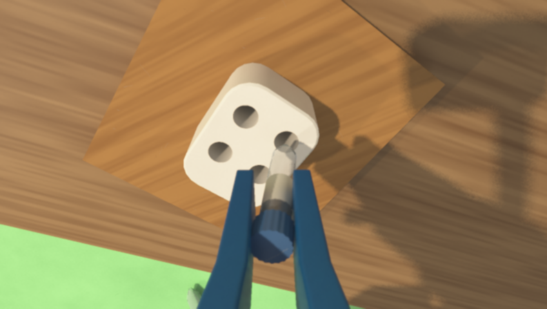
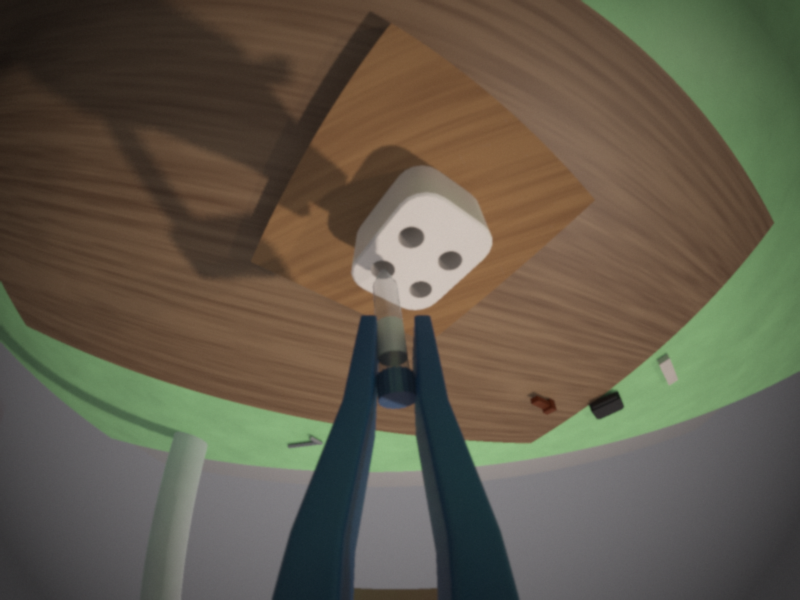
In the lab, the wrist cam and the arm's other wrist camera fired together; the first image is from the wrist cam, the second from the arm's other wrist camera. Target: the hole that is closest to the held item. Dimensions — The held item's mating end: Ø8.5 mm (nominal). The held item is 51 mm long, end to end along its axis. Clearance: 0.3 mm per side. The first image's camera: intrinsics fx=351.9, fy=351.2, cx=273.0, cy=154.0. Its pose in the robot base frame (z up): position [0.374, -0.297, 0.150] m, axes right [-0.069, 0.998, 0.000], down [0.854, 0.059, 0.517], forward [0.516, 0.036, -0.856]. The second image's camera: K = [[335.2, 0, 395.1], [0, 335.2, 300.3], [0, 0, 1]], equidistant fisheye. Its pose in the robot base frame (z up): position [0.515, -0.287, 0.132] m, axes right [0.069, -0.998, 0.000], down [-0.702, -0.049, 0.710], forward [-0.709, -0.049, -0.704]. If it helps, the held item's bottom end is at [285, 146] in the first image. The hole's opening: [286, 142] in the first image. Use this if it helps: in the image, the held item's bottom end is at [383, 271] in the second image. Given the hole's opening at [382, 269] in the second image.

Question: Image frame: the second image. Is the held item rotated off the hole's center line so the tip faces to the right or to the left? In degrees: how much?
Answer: Left, 6°
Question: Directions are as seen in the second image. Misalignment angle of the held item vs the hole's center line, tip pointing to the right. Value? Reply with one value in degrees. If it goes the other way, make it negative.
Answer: -6
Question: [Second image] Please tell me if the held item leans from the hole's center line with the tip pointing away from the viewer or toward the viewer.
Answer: Toward
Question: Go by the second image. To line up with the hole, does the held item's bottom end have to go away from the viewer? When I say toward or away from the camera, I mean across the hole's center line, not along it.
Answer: Yes
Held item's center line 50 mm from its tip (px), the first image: [270, 245]
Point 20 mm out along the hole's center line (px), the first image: [288, 173]
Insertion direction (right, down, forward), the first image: [0.00, -0.52, 0.86]
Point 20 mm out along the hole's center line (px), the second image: [381, 309]
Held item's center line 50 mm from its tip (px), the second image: [397, 398]
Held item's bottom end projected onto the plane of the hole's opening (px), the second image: [383, 268]
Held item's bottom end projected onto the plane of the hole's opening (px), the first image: [285, 144]
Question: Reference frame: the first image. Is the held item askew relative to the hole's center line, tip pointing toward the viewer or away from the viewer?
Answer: Away
